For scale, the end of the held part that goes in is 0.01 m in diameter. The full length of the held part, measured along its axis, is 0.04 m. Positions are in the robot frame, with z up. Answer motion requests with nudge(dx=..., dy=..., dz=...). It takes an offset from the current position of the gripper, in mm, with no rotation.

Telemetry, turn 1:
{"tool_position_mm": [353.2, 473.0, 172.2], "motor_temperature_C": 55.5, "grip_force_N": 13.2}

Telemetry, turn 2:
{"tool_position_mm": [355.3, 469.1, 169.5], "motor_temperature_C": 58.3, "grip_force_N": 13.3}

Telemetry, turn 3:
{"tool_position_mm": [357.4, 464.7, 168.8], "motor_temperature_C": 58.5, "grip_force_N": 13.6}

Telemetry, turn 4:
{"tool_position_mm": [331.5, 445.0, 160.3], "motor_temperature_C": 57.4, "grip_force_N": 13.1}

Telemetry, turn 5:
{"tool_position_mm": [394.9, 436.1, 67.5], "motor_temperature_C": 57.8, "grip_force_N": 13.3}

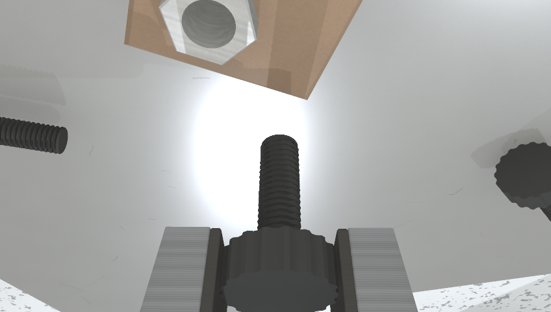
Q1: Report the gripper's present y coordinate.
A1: 436.1
